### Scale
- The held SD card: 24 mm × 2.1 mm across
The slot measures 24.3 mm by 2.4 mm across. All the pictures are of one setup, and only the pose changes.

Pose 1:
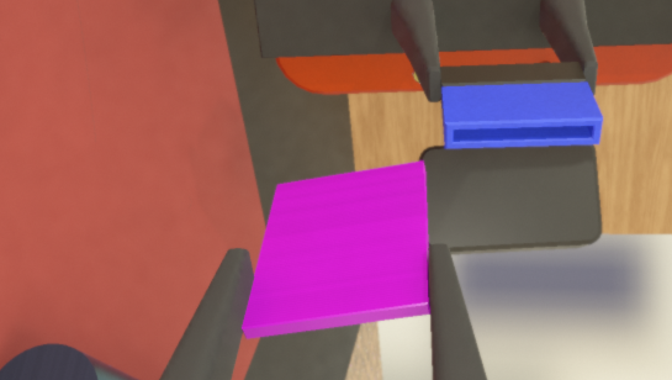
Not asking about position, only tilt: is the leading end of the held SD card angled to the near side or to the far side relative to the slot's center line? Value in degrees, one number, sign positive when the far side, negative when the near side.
0.0
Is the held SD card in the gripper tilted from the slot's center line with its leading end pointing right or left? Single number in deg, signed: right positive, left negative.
0.0
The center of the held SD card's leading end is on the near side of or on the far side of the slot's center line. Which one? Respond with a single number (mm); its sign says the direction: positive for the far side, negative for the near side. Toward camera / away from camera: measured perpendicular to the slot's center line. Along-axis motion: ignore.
-3.2
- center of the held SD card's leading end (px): (350, 177)
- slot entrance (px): (522, 134)
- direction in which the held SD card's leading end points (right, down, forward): [0.02, -0.59, 0.81]

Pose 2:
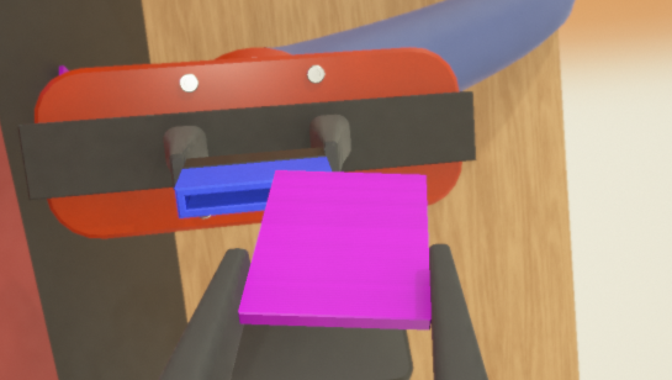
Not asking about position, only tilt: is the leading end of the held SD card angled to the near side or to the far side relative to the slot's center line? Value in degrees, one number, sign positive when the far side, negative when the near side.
-17.8
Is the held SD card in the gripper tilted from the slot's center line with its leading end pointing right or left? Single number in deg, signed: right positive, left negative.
13.5
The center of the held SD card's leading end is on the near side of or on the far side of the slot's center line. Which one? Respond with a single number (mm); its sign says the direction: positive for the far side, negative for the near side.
-3.3
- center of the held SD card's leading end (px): (350, 177)
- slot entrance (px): (256, 196)
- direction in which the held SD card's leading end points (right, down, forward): [0.02, -0.59, 0.81]

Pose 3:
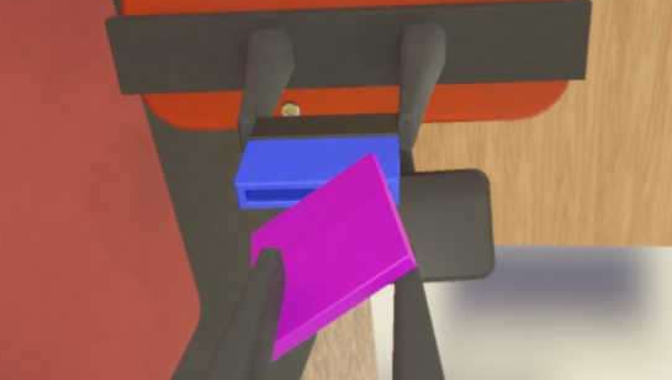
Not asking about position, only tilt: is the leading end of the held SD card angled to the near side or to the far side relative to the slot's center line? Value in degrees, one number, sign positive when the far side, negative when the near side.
10.8
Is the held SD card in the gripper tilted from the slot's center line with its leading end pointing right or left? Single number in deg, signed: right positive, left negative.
-8.5
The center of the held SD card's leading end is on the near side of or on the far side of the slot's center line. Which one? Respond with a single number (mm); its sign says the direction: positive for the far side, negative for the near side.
-2.0
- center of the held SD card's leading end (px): (314, 197)
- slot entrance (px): (316, 195)
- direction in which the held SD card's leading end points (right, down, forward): [-0.16, -0.46, 0.88]

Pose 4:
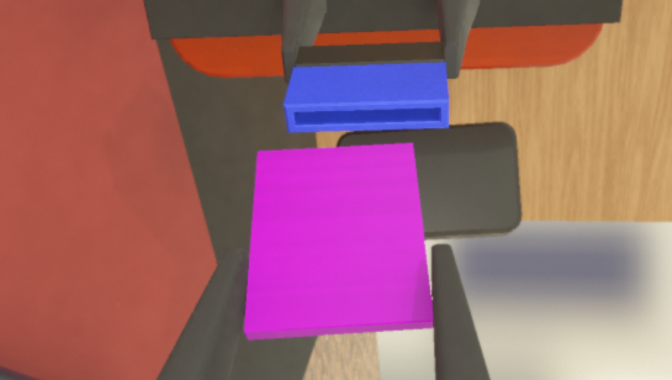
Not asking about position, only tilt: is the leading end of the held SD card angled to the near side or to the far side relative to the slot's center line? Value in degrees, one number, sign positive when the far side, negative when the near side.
-11.6
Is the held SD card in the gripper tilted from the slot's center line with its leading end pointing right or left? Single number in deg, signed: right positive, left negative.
-6.3
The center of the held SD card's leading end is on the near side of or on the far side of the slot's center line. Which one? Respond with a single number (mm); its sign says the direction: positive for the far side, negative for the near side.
0.7
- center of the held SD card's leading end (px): (335, 151)
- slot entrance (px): (366, 117)
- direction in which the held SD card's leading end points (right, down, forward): [-0.06, -0.76, 0.65]
